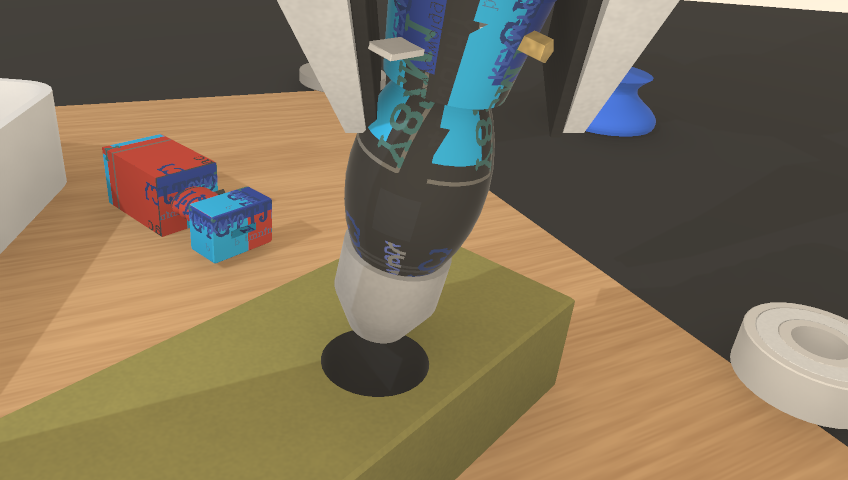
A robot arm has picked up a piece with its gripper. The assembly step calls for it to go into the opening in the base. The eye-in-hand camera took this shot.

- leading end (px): (377, 322)
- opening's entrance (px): (375, 360)
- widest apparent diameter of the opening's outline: 108 px
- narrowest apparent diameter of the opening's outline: 68 px
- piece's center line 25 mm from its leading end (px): (410, 204)
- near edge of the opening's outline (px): (372, 396)
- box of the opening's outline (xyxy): [321, 328, 429, 396]
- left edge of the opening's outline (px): (321, 356)
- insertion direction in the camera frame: [-0.10, 0.88, 0.47]
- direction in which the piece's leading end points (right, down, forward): [-0.24, 0.80, 0.54]
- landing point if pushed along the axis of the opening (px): (376, 335)
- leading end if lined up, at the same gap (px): (376, 346)
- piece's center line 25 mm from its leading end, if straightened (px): (388, 193)
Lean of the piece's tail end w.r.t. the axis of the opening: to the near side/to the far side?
near side
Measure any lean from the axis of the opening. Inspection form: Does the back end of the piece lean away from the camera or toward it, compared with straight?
The back end leans 6° toward the camera.
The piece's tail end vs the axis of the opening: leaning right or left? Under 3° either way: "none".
right
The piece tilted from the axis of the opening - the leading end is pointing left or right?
left
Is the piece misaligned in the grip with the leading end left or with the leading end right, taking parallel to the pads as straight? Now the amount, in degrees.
14° left
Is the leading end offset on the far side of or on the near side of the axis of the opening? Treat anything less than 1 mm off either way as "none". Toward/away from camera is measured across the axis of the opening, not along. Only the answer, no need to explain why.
far side
